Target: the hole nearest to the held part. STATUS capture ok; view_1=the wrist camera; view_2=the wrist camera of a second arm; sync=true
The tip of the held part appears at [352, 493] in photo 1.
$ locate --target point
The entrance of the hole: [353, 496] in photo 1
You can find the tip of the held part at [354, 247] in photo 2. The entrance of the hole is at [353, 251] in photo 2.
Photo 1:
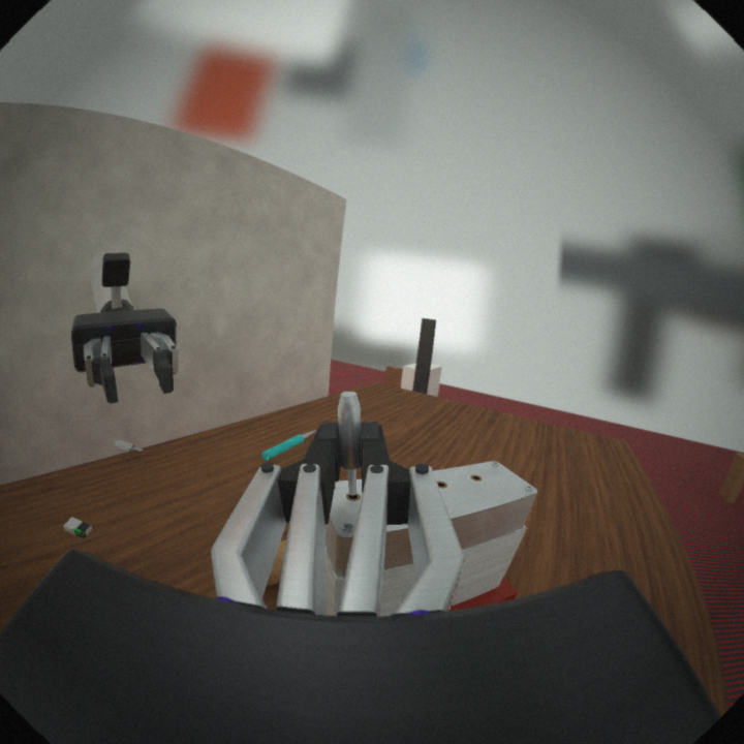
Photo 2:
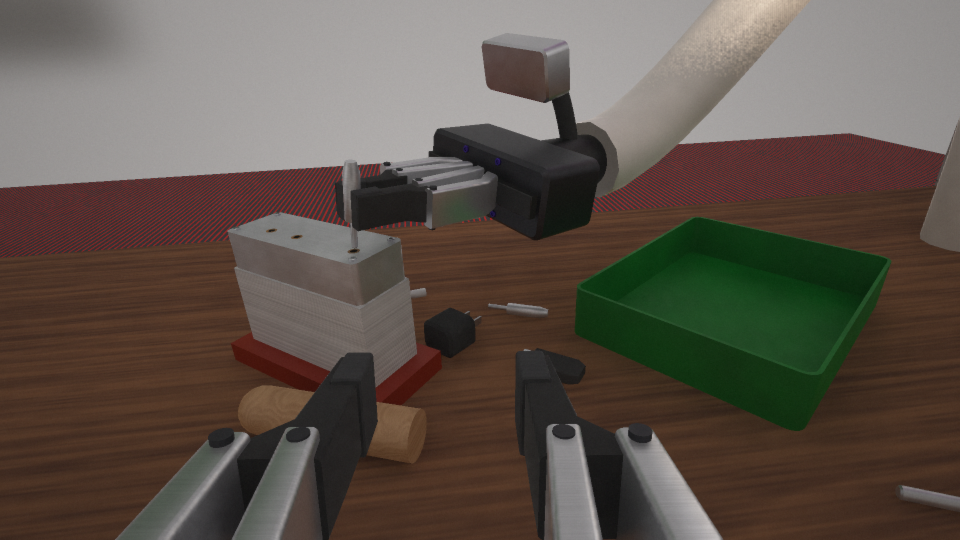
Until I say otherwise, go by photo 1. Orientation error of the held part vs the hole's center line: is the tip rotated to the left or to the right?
Right
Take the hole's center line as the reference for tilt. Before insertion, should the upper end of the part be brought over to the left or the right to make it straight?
right
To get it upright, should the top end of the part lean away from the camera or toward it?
away
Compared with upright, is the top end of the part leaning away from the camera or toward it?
toward
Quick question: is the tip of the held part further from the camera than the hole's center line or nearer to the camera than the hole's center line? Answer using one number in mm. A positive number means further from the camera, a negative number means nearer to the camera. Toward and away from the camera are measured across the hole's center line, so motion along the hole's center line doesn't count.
-1
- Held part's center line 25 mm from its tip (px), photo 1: [350, 451]
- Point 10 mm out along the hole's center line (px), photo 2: [351, 235]
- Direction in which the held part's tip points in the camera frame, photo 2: [-0.08, 0.88, 0.47]
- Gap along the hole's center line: 2 mm
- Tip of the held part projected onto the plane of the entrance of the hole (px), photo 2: [355, 250]
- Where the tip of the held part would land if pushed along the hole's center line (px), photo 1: [352, 497]
